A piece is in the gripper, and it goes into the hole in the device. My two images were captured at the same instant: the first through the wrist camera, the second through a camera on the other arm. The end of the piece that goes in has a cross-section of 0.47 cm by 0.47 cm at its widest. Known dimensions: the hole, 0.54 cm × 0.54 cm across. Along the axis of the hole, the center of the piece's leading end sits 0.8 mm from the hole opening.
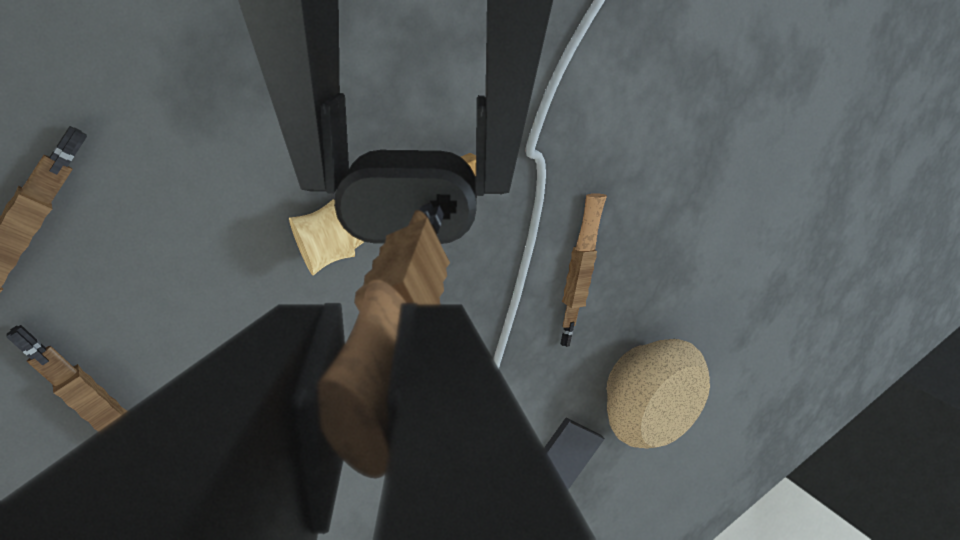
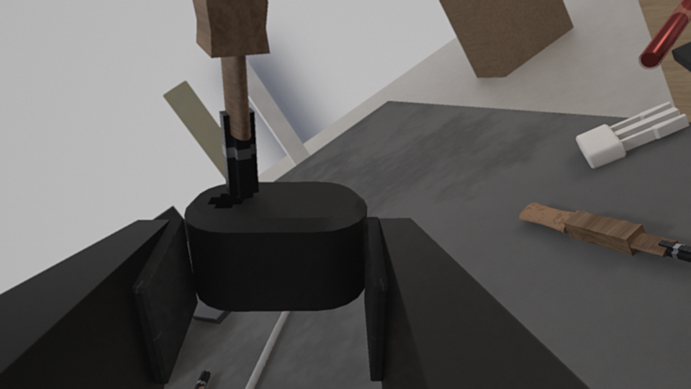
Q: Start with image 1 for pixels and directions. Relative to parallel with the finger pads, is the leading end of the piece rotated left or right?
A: right

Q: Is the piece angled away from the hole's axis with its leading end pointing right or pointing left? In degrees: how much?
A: right, 3°

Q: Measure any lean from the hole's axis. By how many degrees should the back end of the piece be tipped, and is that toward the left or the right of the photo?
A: 3°, toward the right.

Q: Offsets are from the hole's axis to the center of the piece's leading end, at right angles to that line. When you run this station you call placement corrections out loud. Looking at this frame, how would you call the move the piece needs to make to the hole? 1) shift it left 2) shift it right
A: 2

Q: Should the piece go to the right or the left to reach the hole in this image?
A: The right

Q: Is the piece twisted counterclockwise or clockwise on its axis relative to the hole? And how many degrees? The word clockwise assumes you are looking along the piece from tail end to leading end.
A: counterclockwise, 26°

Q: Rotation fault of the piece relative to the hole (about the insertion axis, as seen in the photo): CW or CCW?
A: CCW

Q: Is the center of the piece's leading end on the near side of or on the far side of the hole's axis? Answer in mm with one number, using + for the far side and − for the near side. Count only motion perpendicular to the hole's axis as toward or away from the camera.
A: 1.7

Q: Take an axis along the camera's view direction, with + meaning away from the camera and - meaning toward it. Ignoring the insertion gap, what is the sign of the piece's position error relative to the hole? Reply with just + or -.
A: +

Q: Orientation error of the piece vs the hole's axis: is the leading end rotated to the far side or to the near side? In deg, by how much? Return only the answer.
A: far side, 4°

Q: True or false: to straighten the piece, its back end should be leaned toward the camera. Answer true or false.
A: false

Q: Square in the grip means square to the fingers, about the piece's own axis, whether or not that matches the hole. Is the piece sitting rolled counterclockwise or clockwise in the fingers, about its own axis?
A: counterclockwise

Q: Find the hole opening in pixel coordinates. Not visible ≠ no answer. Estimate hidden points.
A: (443, 206)

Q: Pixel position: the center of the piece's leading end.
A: (431, 214)

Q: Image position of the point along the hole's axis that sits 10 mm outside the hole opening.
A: (441, 224)

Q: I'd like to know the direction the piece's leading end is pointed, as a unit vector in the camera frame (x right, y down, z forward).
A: [0.03, -0.34, 0.94]

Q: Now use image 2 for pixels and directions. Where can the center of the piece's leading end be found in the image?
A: (242, 192)

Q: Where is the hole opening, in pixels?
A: (226, 200)

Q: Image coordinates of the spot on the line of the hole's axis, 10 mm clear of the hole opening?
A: (219, 140)

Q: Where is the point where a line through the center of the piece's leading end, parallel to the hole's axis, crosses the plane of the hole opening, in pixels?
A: (243, 197)

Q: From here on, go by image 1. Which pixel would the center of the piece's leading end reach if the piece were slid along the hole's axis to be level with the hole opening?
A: (431, 212)
